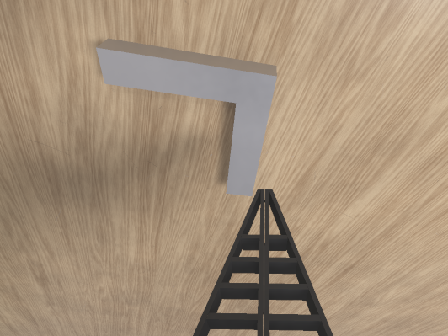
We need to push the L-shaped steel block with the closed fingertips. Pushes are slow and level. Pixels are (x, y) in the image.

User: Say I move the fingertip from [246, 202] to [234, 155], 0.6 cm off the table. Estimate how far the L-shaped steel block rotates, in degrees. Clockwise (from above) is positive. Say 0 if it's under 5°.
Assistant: 0
